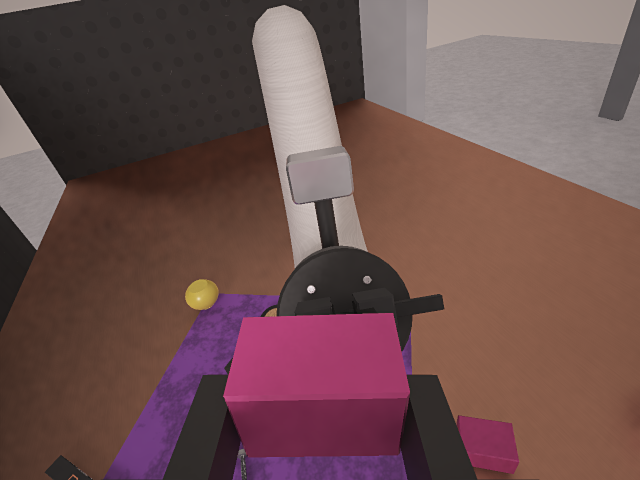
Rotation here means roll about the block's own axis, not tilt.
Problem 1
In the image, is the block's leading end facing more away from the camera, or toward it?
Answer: Away
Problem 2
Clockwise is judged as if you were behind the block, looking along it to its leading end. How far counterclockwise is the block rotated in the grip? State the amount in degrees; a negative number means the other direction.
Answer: 3
